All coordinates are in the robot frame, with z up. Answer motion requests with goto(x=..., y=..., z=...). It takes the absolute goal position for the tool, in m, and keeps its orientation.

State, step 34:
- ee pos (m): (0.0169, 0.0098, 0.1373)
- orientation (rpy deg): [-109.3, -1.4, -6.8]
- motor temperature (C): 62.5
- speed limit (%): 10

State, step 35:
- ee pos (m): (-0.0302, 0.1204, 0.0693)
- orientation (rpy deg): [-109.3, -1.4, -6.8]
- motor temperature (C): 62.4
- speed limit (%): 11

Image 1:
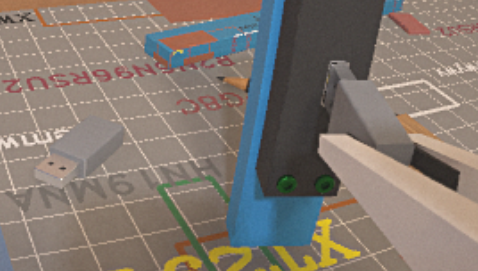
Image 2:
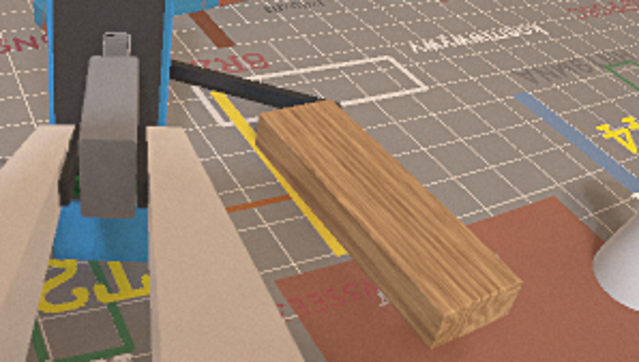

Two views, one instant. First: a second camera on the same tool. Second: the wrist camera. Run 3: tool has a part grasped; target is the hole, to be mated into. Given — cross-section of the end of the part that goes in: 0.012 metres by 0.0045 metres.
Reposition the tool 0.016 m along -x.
goto(x=-0.0462, y=0.1204, z=0.0693)
